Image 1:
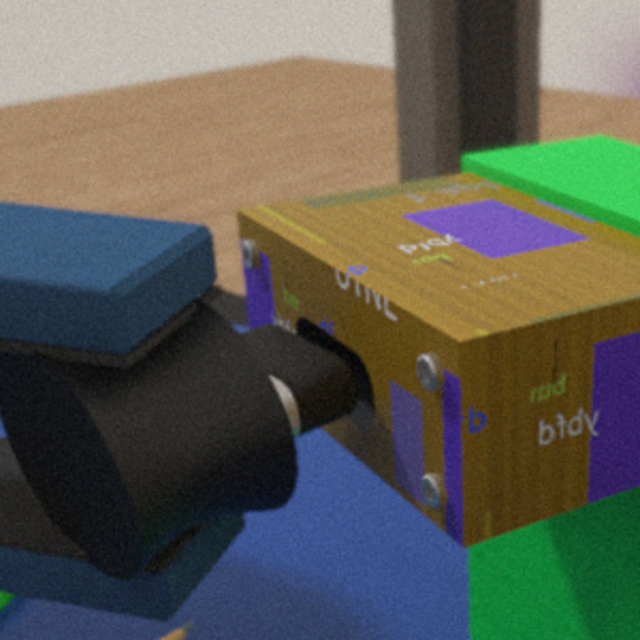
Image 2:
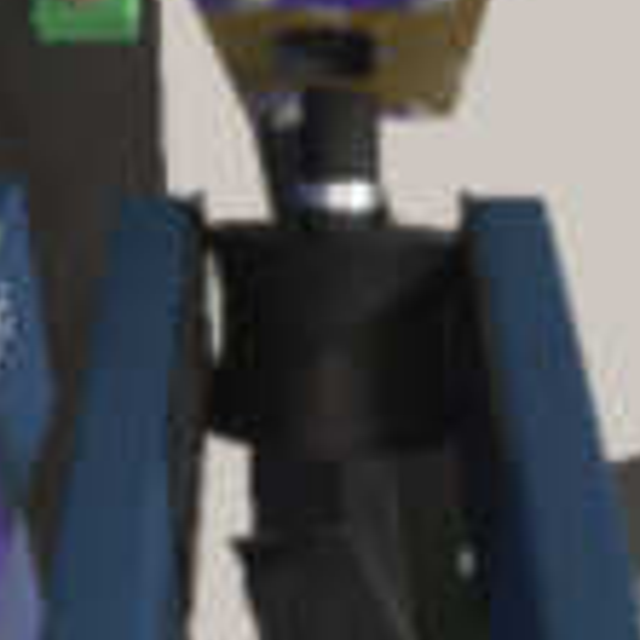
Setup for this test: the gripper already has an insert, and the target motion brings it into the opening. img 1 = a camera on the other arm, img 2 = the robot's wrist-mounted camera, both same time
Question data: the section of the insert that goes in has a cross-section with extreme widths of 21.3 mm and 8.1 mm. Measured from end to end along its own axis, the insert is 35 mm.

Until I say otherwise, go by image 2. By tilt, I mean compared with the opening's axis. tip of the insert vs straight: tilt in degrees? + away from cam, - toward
-10°
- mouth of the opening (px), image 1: (332, 371)
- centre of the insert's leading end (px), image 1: (310, 366)
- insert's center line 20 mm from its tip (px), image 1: (178, 417)
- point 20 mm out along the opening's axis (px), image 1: (191, 406)
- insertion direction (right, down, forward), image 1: [0.82, -0.27, 0.50]
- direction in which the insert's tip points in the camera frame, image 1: [0.71, -0.37, 0.60]
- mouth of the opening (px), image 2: (323, 57)
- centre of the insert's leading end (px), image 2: (340, 90)
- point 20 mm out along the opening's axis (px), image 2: (323, 246)
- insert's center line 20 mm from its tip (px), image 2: (333, 280)
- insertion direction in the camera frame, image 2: [0.00, -0.99, 0.11]
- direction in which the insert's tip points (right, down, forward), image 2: [0.03, -1.00, -0.07]
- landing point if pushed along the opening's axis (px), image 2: (340, 58)
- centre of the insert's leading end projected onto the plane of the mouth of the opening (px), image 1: (334, 361)
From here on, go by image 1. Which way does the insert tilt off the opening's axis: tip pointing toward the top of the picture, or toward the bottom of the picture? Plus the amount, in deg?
7 deg up
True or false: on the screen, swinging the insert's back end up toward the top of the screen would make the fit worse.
False
